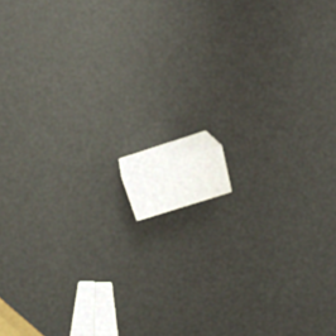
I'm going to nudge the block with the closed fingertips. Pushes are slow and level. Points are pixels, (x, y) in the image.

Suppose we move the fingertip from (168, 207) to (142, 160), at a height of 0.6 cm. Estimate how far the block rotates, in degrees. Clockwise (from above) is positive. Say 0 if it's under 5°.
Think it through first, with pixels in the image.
In the image, it goes mostly up.
The center of mass is at (172, 174). Projected to the push's height, it's at (168, 167).
The push's line passes left of the center of mass.
Pushing up, left of the center of mass, turns it clockwise.
Answer: 35
